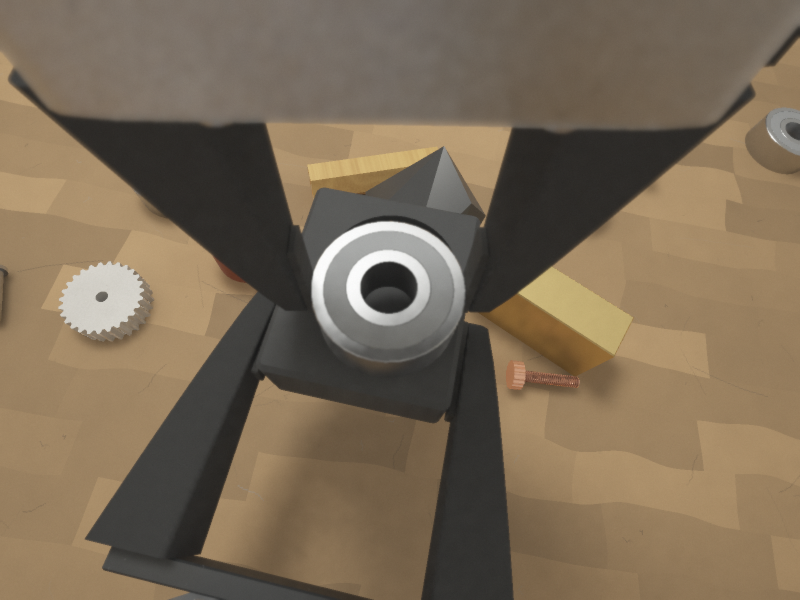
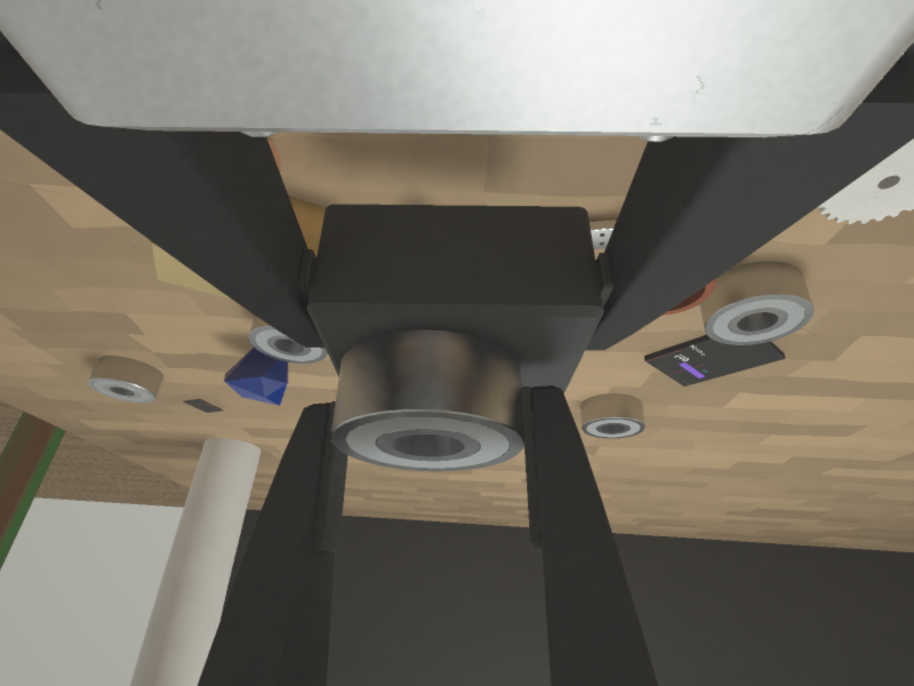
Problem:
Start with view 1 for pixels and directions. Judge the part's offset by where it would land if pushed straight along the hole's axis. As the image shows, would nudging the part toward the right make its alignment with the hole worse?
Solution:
No

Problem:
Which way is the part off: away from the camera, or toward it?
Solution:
toward

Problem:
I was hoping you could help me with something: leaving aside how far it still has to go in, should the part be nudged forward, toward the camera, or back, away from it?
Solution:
back
